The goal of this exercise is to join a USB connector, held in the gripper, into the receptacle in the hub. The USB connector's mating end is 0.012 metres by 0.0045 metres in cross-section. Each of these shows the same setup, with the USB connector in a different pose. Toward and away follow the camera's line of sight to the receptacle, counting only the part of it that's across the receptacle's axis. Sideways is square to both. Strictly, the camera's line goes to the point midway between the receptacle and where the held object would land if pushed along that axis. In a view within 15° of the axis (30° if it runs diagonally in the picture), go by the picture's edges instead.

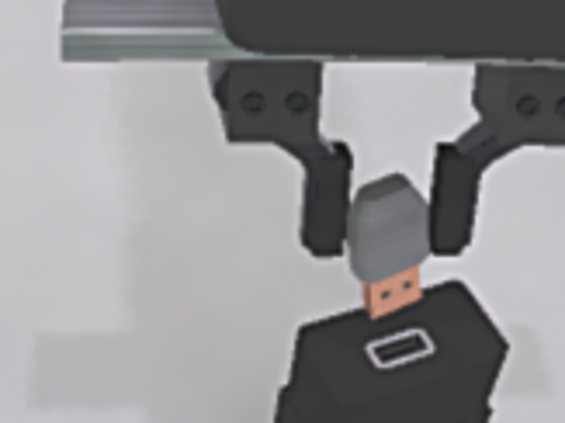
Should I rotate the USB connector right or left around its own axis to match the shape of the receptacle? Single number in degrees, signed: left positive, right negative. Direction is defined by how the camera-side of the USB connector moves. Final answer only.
0
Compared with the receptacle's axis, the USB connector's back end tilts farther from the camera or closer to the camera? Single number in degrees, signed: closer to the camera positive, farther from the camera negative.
0
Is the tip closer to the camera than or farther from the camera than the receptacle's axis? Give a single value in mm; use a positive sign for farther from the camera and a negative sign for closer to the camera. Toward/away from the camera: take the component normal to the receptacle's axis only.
1.0
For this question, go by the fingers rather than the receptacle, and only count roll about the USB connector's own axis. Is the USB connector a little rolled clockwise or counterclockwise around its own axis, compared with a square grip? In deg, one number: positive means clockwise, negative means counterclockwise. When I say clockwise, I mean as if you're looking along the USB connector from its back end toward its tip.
-19
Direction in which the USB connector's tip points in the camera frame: [0.21, 0.72, 0.67]
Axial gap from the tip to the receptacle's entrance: 12.6 mm

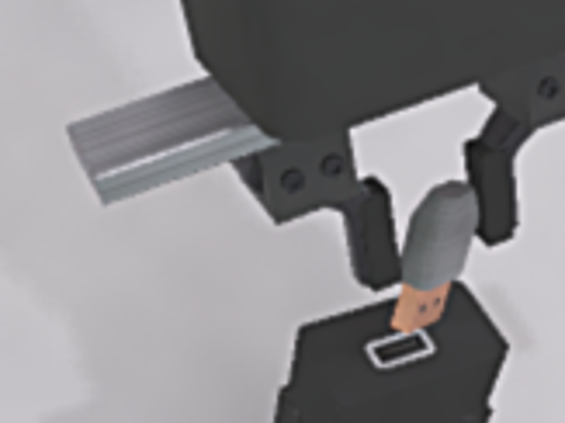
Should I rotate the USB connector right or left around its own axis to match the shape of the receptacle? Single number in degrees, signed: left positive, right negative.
19
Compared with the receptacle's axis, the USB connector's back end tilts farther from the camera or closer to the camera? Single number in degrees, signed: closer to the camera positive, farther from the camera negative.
-17
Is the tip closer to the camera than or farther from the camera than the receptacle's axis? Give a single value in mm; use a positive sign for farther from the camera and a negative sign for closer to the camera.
-1.7
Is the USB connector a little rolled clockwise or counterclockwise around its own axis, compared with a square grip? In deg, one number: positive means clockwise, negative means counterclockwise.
-25
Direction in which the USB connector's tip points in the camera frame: [-0.11, 0.84, 0.53]
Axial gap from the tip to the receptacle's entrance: 11.5 mm

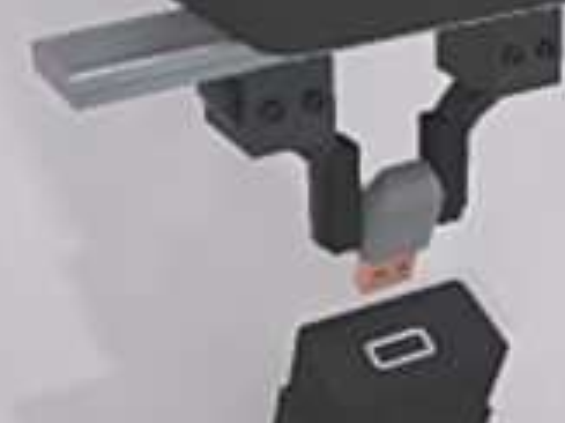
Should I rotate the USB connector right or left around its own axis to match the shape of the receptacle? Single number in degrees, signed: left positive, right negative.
0
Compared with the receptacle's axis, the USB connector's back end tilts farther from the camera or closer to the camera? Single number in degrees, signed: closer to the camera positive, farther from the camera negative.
3
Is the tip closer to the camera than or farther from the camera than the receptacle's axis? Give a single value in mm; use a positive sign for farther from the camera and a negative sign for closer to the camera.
0.8
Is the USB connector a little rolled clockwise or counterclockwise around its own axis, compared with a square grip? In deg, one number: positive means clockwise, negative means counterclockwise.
0
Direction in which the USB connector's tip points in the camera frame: [0.02, 0.63, 0.77]
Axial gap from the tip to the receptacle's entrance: 18.6 mm
